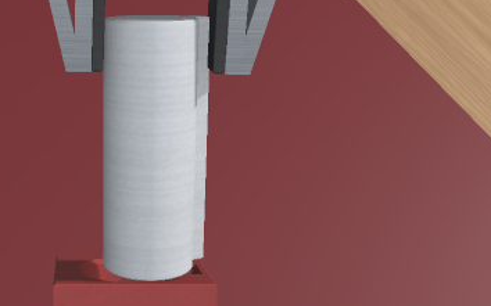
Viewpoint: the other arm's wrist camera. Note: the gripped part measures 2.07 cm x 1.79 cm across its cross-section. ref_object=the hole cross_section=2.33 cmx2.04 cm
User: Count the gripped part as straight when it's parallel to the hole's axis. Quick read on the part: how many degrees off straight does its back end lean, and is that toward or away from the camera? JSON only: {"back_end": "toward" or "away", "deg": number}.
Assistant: {"back_end": "toward", "deg": 8}

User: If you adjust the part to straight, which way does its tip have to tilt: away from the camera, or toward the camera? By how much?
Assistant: Toward the camera, 8 degrees

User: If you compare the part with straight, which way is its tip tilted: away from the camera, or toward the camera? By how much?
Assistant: Away from the camera, 8 degrees

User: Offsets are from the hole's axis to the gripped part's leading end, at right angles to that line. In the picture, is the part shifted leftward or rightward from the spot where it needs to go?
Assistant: It's shifted rightward.

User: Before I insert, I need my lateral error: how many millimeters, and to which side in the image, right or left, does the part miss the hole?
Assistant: 3.4 mm, right

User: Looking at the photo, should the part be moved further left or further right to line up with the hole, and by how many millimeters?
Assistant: Further left, 3.4 mm

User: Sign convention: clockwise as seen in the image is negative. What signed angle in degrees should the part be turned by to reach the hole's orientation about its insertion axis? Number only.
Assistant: -25
